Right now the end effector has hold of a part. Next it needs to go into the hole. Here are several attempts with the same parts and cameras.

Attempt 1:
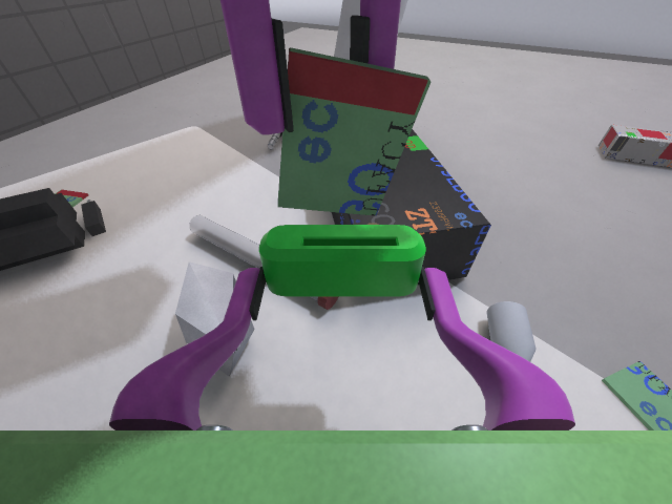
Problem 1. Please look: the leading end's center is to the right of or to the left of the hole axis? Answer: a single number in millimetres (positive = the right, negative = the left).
-5.4

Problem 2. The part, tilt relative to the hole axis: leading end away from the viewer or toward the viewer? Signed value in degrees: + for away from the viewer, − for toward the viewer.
8

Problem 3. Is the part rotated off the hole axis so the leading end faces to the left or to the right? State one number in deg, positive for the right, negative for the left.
-12

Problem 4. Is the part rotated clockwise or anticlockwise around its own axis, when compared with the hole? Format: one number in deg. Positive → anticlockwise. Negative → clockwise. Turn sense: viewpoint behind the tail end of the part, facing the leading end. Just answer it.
7

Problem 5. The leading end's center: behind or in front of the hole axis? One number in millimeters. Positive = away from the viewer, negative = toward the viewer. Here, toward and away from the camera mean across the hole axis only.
-0.2
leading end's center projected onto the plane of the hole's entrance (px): (329, 241)
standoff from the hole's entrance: 10.1 mm

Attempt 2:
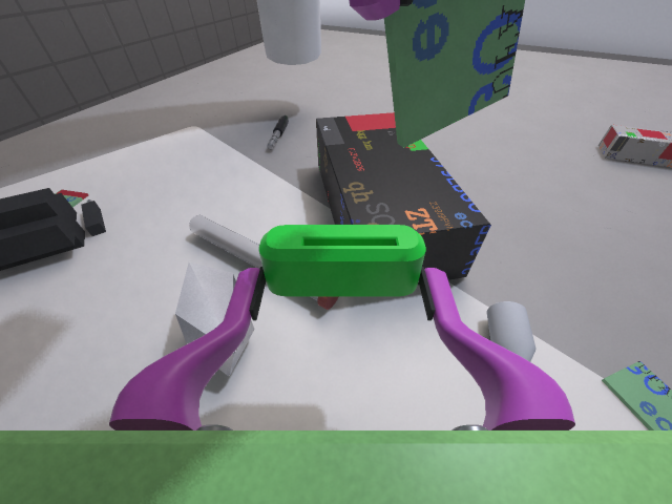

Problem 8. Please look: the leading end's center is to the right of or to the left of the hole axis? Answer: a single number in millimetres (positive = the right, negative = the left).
19.4

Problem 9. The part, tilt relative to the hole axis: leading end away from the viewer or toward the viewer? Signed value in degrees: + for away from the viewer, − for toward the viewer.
11

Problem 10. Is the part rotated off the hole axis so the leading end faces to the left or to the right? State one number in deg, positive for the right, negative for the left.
12

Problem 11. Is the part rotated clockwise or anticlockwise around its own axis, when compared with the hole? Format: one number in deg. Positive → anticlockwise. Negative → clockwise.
24
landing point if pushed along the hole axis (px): (424, 243)
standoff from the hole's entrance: 31.2 mm

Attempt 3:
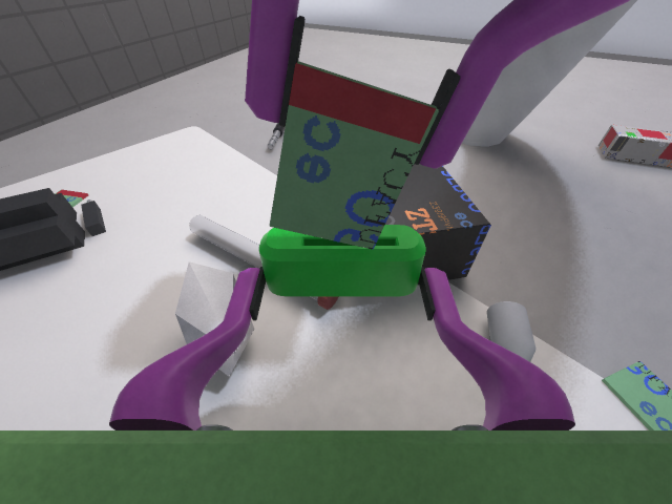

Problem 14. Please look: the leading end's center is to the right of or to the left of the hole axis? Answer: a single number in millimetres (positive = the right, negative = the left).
-6.6

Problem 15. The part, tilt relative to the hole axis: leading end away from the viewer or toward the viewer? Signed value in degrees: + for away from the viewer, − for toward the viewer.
0

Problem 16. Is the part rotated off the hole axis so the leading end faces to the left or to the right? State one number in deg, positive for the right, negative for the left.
-16

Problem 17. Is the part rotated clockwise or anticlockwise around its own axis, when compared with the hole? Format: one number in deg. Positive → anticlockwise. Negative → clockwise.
0

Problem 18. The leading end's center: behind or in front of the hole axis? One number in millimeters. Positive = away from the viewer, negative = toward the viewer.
-7.8
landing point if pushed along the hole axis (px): (324, 261)
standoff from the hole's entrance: 8.0 mm

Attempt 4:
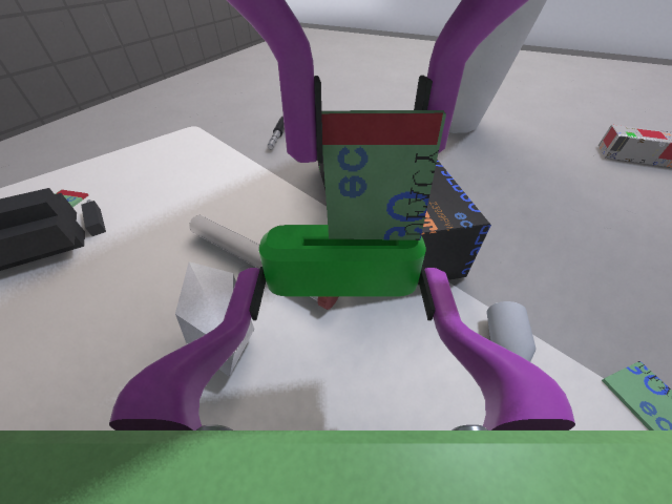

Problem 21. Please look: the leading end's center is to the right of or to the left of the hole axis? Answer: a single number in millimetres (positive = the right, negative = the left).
6.3

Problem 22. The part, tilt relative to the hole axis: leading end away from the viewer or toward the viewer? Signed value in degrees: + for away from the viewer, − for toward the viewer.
2

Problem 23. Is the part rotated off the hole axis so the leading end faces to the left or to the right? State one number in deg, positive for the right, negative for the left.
1

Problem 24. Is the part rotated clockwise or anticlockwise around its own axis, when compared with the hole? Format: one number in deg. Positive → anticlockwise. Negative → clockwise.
-3

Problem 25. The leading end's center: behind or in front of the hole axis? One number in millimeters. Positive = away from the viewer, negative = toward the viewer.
1.5
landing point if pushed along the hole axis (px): (374, 238)
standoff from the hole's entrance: 0.4 mm

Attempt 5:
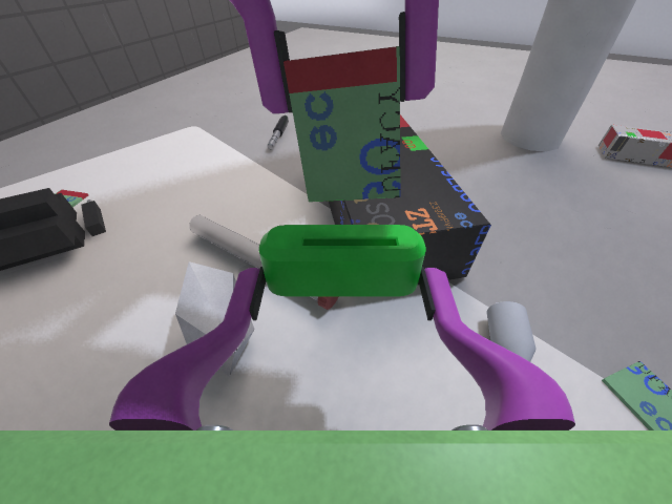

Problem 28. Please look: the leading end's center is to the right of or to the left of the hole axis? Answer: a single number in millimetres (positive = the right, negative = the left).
0.7

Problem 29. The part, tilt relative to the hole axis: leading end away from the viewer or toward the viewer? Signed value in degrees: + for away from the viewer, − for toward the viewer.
-9

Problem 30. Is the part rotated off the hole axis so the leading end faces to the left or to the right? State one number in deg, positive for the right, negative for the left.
6

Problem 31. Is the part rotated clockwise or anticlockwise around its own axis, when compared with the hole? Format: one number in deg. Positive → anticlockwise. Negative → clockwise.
-7

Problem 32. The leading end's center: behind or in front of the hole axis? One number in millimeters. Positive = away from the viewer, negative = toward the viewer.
6.9
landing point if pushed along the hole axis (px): (352, 225)
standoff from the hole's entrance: 8.8 mm

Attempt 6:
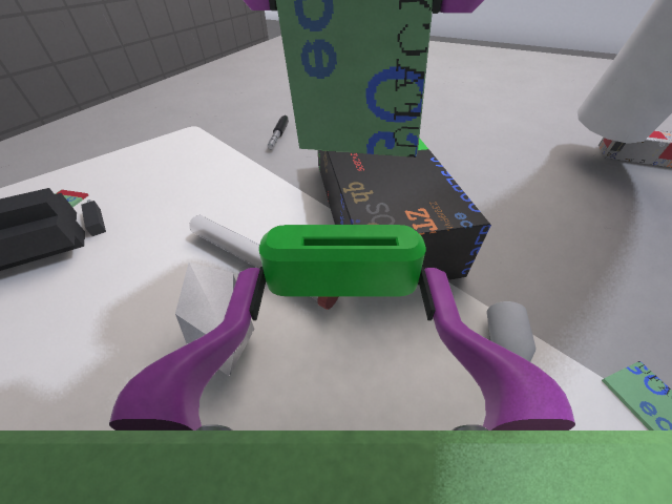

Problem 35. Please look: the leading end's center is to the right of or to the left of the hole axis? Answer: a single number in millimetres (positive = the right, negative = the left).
0.9

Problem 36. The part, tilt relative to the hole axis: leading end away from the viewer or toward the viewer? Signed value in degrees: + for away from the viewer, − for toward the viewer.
0

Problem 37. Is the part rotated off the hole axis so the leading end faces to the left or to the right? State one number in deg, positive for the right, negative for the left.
4

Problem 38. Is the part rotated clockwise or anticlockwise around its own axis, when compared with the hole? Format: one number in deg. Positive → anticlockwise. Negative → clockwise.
-18

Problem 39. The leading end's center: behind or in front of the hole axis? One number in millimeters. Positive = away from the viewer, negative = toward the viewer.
-3.1
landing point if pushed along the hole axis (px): (353, 248)
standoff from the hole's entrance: 25.9 mm

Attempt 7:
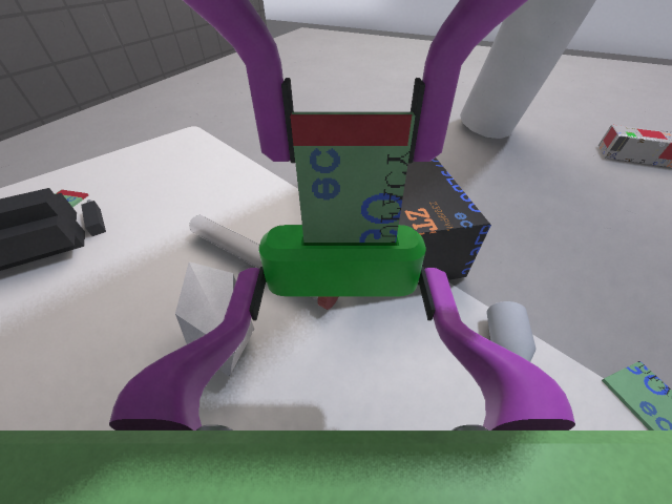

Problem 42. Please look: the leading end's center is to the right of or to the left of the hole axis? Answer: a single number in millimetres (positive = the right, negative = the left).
0.0

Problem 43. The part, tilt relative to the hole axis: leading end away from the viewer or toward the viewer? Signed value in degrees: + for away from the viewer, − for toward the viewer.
0

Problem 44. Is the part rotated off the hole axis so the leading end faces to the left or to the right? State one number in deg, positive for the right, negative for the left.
0

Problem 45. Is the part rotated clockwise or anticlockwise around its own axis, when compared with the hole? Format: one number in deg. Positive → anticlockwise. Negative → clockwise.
0

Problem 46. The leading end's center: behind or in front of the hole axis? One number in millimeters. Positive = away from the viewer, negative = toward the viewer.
0.0
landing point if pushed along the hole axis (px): (349, 240)
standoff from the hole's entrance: 0.2 mm

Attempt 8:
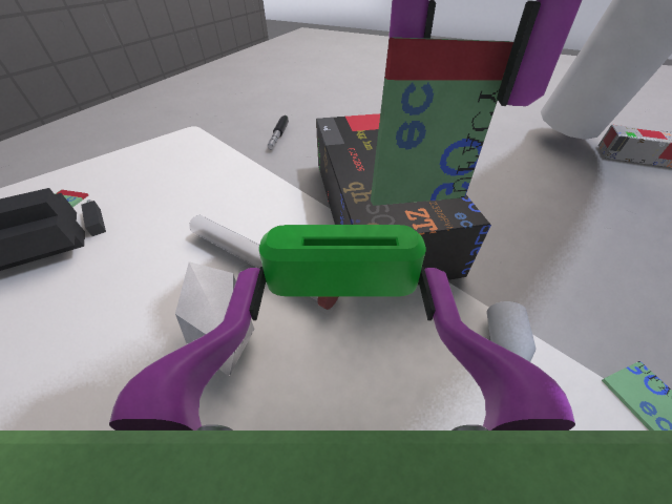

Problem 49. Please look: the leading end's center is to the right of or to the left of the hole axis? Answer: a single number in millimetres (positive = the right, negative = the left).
16.1

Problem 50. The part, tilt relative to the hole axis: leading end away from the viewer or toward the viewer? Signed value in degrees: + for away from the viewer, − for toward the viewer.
-3

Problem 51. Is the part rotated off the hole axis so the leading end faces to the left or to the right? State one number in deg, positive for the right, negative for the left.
-2

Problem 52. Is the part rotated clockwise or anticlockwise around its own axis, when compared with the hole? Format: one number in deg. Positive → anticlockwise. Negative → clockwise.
13

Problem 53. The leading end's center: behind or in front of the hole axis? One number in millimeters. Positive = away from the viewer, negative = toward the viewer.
4.2
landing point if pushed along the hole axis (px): (411, 237)
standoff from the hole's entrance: 11.7 mm
